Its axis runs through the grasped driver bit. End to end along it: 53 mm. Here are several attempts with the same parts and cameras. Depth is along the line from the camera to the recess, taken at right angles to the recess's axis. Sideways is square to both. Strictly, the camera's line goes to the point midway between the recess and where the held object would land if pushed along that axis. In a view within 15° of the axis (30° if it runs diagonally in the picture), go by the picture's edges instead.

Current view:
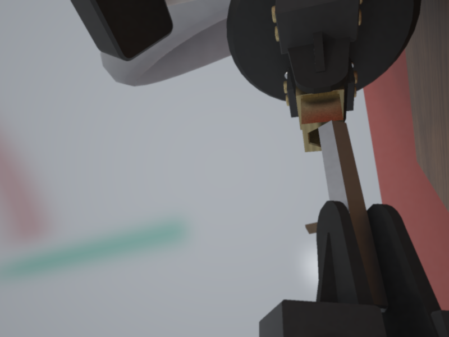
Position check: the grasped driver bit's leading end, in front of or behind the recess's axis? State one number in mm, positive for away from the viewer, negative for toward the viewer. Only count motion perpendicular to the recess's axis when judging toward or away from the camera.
-4

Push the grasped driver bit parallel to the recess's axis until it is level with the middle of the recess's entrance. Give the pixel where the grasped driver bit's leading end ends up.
[332, 126]

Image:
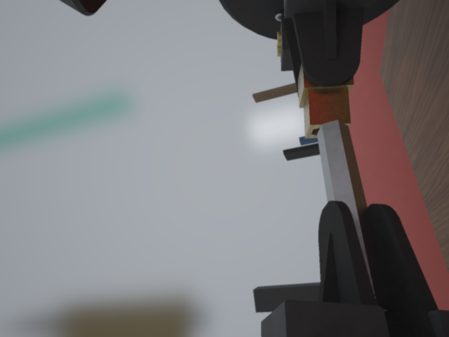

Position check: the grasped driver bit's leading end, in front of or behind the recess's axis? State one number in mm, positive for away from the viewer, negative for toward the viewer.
-7

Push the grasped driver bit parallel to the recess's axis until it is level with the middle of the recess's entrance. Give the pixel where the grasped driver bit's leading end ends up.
[331, 123]

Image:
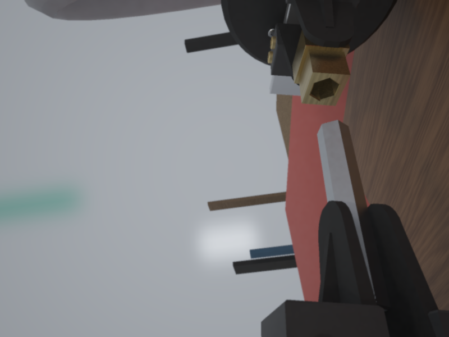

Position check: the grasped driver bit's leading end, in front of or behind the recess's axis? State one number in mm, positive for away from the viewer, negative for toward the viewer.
0

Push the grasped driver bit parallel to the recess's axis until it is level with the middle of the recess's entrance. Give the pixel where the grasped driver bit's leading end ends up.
[324, 90]

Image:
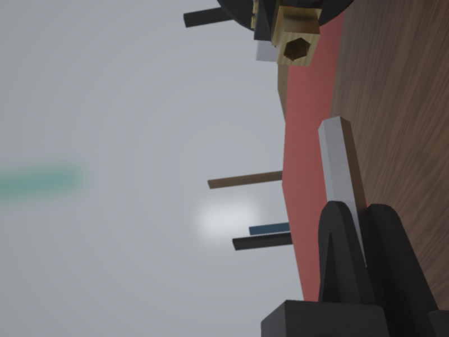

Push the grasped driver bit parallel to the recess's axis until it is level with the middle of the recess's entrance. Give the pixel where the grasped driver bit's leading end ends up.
[322, 50]

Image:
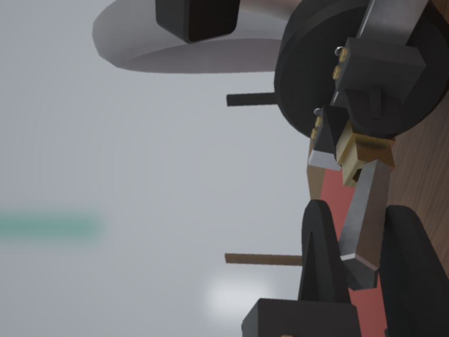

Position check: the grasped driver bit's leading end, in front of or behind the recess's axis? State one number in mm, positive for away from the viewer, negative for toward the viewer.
-6

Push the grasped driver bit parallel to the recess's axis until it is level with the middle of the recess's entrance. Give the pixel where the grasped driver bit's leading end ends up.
[375, 164]

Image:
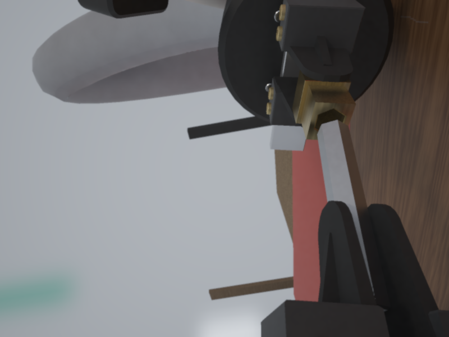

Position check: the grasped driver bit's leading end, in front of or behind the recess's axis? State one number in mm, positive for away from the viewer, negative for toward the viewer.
0

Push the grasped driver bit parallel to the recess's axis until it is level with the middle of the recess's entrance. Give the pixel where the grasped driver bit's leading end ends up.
[329, 122]

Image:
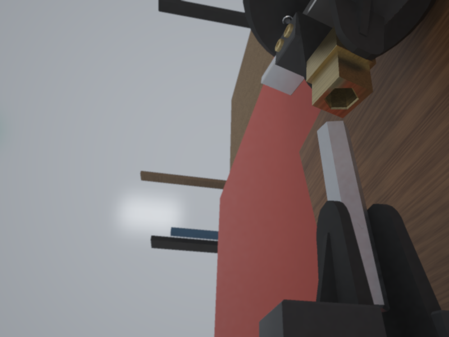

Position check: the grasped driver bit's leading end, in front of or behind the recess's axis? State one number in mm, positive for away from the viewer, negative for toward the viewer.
+2

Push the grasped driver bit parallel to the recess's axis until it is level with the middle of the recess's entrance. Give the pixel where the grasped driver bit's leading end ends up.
[331, 104]

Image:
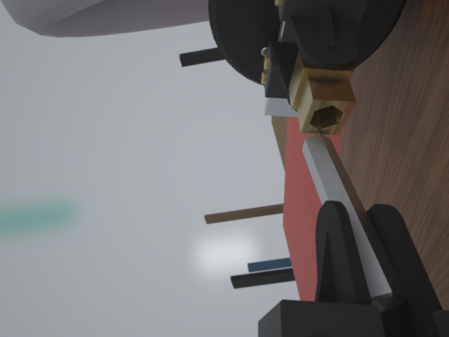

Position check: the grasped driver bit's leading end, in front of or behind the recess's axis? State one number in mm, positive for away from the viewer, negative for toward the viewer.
+9

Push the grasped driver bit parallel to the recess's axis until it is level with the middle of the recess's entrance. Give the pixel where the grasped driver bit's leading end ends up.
[315, 141]
